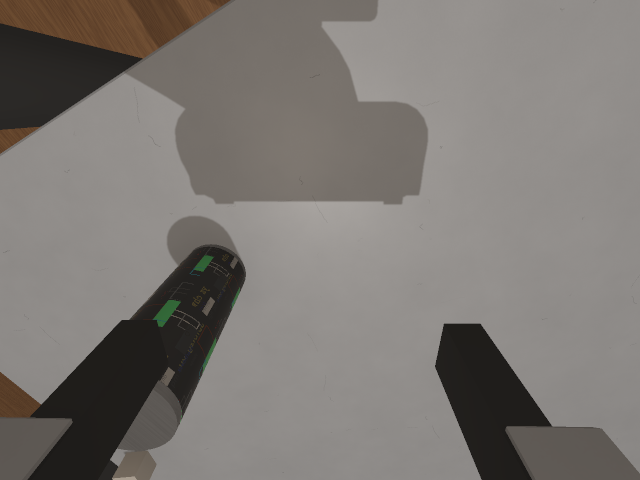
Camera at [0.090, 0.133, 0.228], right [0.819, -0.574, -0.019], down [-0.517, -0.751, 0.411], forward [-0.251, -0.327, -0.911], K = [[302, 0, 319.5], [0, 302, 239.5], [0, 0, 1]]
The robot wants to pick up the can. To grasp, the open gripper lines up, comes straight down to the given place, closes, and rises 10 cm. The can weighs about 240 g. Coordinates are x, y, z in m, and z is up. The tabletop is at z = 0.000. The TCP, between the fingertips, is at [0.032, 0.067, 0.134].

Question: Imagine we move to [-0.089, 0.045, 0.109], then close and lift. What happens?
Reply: The fingers miss it, and close on air.
